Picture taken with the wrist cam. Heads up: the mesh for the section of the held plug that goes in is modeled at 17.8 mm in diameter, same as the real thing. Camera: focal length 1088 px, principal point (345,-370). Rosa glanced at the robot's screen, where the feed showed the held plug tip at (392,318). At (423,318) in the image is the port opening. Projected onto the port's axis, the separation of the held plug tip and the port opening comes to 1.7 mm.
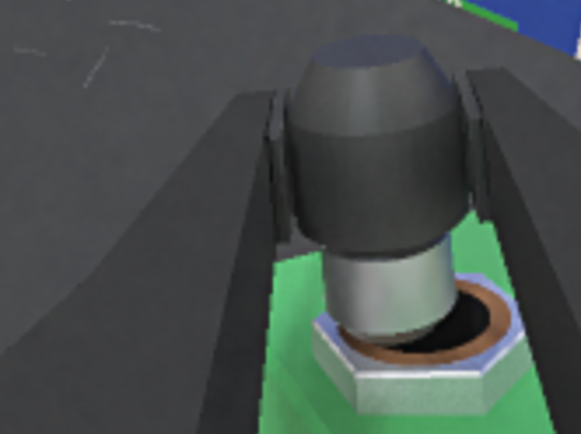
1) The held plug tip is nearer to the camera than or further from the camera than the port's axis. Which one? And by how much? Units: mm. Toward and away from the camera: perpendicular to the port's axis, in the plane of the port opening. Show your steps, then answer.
Tip at (392,318), port at (423,318)
Gap along the axis ≈ 1.7 mm
Pushed straight in, it lands at (393,331)
Its miss has a component of 11.6 px nearer to the camera
Scale that way ≈ 3.78 px/mm
Offset = 11.6 / 3.78 = 3.1 mm
=> Nearer, 3.1 mm
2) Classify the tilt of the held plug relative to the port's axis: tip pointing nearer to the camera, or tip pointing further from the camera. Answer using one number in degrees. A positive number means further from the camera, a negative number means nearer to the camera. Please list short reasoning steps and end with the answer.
If it were straight, the held plug would be seen about 65° from end-on
It's seen about 63° from end-on
Its back end leans 65 - 63 = 2° nearer to the camera, so its tip points further from the camera
=> 2
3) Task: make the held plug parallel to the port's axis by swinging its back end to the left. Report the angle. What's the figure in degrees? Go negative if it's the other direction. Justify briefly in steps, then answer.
Tip at (392,318)
30 mm back along its center line: (371,88)
If it were straight, that would be at (376,85)
The difference has a component of 5.6 px to the left
At about 7.27 px/mm, that's 5.6 / 7.27 = 0.8 mm
Its back end leans asin(0.8 / 30) = 2° that way, so its tip points to the right
=> -2
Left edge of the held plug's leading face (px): (346,322)
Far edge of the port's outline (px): (420,286)
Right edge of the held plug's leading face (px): (438,314)
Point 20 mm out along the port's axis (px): (412,164)
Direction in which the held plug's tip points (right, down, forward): [0.09, 0.99, -0.10]
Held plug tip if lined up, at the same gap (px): (423,305)
